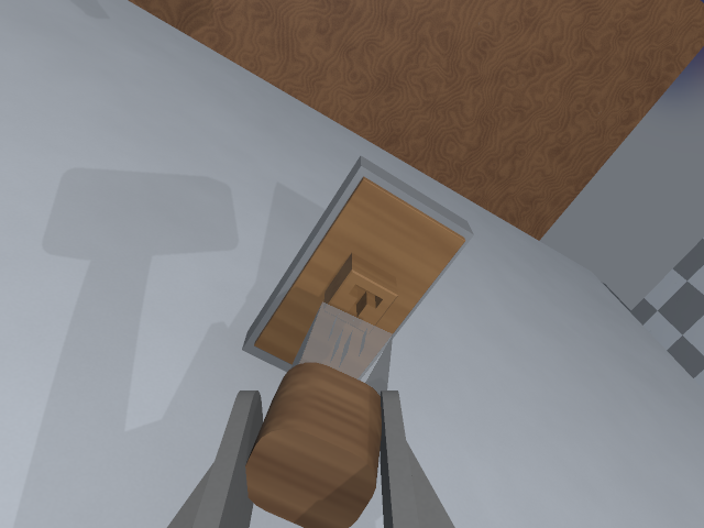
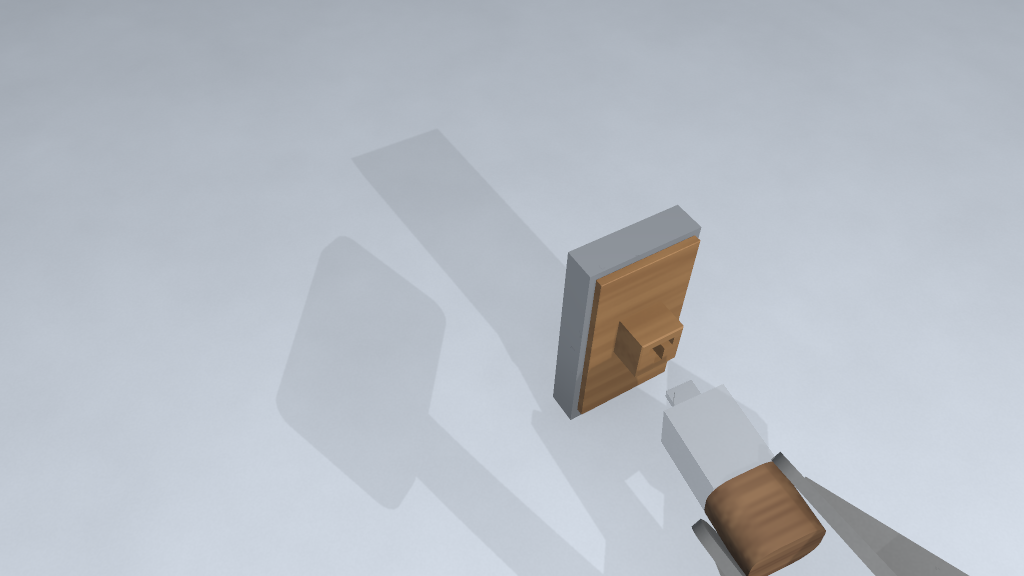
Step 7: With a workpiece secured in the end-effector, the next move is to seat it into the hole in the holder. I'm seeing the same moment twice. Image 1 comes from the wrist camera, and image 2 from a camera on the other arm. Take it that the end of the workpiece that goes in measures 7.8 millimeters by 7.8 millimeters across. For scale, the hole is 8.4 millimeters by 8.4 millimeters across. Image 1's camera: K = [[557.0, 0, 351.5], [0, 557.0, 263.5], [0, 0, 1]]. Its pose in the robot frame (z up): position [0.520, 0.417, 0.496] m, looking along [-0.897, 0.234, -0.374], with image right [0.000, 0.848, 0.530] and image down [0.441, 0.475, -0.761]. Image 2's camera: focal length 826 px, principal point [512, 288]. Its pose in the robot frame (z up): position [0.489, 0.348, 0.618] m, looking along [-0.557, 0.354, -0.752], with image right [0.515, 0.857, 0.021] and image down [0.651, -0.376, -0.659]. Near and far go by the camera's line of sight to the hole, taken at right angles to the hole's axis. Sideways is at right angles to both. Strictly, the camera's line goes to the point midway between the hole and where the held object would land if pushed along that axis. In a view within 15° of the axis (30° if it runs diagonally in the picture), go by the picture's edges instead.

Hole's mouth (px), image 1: [360, 303]
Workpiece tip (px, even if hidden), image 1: [346, 331]
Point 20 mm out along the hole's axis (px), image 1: [361, 348]
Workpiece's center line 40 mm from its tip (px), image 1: [317, 443]
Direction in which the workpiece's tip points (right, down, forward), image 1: [0.12, -0.38, 0.92]
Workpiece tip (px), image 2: [677, 392]
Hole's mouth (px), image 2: [659, 352]
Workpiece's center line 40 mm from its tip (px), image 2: [762, 521]
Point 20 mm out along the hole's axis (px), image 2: [706, 405]
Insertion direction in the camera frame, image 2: [-0.52, -0.65, 0.56]
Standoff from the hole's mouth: 11.7 mm
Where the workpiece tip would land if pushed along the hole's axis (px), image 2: [651, 362]
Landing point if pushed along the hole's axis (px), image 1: [346, 307]
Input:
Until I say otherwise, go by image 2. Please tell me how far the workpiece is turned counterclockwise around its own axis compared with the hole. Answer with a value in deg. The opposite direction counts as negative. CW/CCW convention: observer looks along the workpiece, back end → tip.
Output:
8
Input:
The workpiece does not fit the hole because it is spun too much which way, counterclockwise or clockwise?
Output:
counterclockwise
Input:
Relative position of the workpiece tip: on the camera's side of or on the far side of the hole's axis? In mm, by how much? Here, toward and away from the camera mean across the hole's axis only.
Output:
Far side, 1.1 mm
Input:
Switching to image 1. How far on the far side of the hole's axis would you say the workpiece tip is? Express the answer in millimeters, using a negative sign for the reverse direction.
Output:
1.0
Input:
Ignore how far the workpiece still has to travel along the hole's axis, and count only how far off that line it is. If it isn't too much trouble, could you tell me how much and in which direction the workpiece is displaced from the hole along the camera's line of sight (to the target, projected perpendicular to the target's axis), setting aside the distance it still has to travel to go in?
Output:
1.0 mm away from the camera
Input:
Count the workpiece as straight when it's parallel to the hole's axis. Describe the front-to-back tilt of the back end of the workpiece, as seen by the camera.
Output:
Leaning toward the camera
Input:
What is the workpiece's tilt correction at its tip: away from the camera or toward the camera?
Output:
The tip needs 4° toward the camera.
